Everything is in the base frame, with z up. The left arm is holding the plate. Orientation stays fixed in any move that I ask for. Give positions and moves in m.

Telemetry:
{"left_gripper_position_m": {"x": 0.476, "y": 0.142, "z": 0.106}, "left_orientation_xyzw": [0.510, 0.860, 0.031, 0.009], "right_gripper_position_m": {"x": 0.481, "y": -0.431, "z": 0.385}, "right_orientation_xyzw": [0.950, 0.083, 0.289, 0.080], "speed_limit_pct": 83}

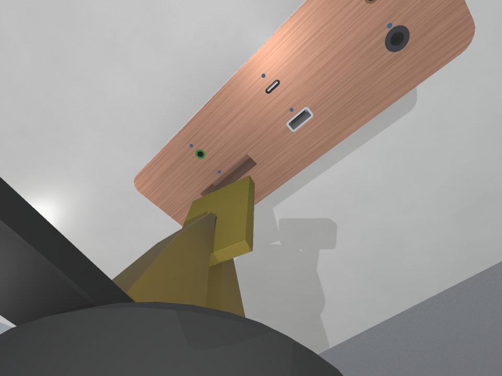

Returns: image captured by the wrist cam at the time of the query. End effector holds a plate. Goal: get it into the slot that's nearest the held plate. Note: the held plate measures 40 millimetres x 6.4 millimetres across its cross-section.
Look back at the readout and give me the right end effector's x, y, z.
{"x": 0.481, "y": -0.431, "z": 0.385}
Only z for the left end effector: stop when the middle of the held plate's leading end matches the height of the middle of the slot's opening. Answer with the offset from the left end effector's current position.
{"x": 0.000, "y": 0.000, "z": -0.010}
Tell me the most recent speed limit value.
83%
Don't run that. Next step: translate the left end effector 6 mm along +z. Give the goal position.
{"x": 0.476, "y": 0.142, "z": 0.112}
